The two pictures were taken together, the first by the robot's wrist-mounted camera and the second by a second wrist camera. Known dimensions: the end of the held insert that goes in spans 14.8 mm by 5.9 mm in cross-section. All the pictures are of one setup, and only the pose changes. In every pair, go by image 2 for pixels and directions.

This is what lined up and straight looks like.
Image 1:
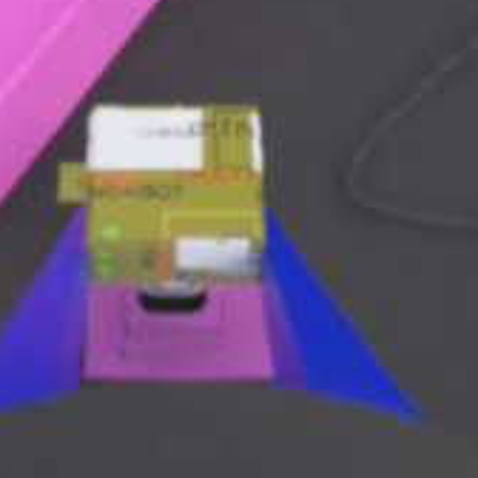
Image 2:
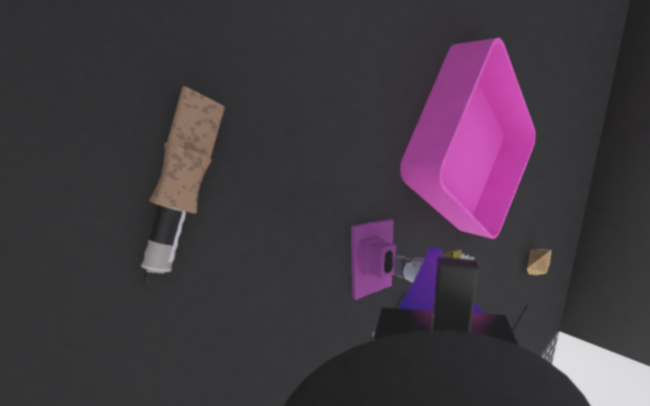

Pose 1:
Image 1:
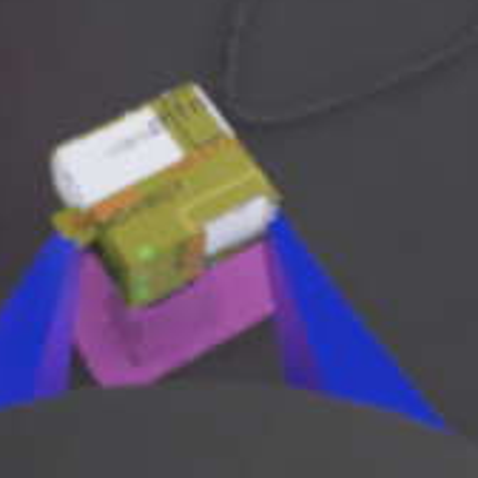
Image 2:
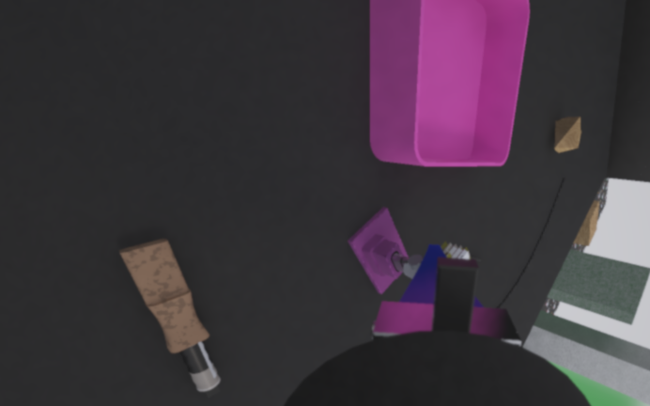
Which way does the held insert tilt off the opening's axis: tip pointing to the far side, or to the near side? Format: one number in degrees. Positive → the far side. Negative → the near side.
0
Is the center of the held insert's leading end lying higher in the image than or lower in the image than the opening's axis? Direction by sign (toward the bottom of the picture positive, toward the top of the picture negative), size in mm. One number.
0.3
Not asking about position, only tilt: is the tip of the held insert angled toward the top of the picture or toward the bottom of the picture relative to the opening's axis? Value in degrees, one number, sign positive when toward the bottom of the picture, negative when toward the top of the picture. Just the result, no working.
0
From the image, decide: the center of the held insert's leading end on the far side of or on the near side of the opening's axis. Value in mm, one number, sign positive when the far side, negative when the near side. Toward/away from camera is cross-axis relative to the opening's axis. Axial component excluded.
-0.9
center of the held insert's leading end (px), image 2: (396, 261)
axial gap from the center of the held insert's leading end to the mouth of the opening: 0.4 mm

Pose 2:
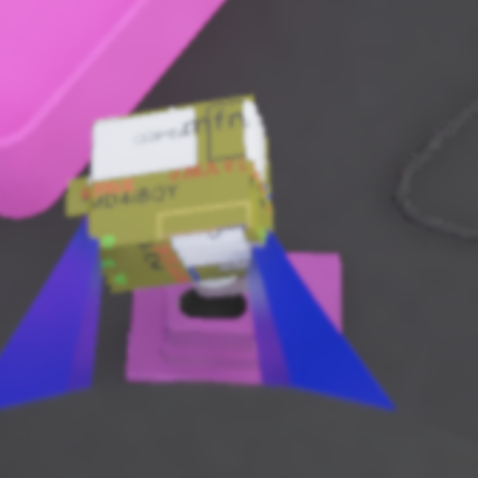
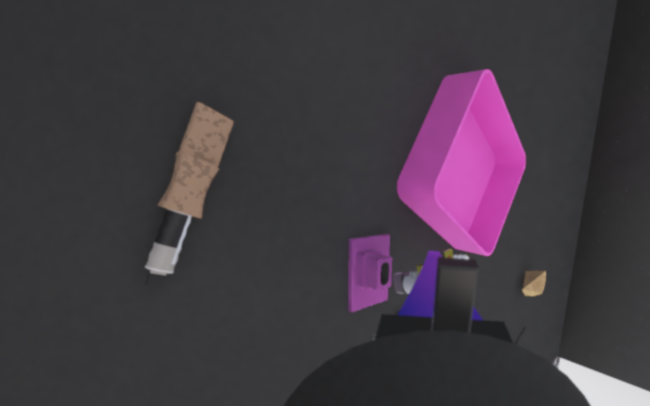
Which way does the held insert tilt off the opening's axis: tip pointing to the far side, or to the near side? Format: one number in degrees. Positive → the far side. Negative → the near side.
6
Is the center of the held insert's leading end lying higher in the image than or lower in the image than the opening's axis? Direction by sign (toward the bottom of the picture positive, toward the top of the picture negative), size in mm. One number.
3.3
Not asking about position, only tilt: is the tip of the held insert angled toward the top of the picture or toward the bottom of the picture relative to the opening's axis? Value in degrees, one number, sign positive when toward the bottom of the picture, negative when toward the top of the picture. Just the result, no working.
11
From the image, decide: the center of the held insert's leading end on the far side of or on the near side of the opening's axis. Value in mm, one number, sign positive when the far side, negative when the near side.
1.5
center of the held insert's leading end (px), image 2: (396, 282)
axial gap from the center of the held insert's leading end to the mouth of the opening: 12.2 mm

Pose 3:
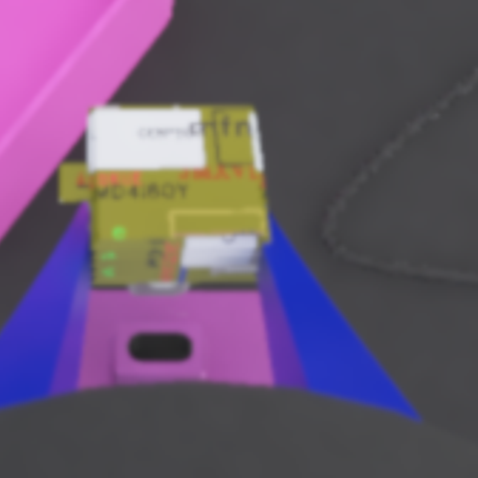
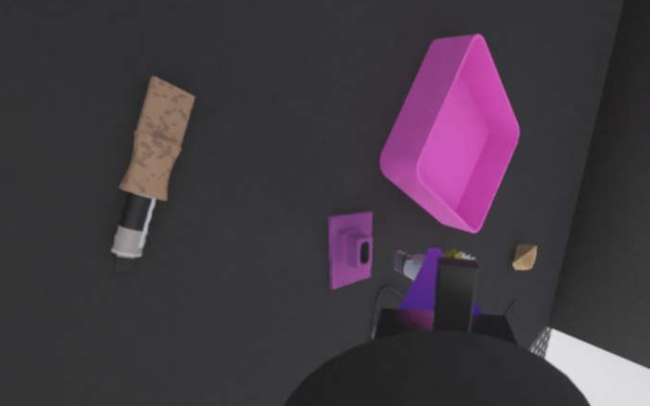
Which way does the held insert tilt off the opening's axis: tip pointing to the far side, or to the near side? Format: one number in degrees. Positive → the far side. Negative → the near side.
-1
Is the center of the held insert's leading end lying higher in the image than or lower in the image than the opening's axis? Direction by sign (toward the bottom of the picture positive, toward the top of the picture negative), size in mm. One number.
-3.9
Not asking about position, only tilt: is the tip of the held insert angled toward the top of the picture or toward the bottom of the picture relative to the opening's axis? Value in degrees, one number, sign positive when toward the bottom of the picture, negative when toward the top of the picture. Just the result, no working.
-2
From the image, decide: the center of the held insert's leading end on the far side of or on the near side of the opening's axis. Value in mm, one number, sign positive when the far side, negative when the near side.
4.2
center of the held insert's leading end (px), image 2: (396, 260)
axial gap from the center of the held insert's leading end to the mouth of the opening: 26.2 mm
